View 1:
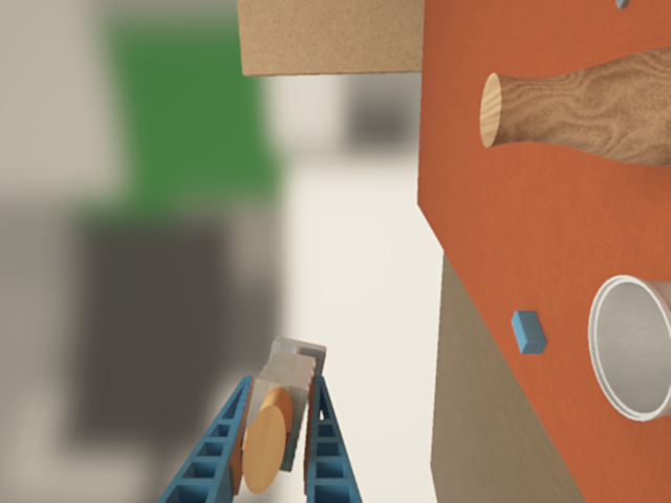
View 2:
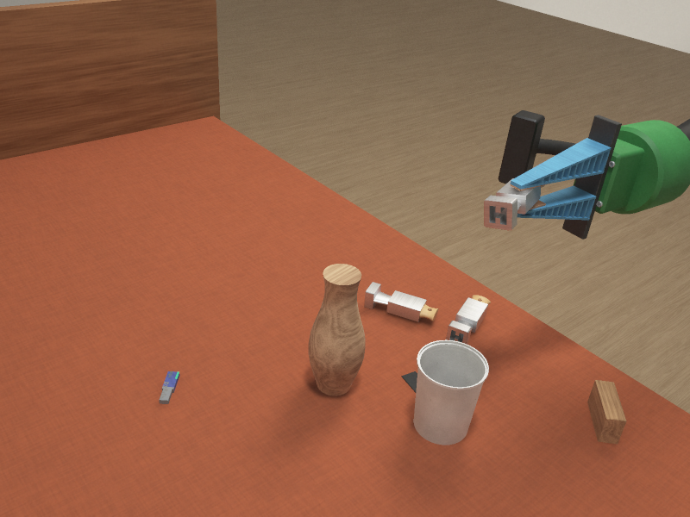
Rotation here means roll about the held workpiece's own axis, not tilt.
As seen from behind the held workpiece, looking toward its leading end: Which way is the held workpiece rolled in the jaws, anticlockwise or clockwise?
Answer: Clockwise

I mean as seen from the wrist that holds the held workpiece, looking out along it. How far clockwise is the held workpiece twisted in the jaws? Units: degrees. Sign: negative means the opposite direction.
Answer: +11.5

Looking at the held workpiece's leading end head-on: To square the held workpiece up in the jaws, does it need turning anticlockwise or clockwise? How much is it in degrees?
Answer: Clockwise, 11.5°

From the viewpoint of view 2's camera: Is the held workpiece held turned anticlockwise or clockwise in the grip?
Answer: Anticlockwise
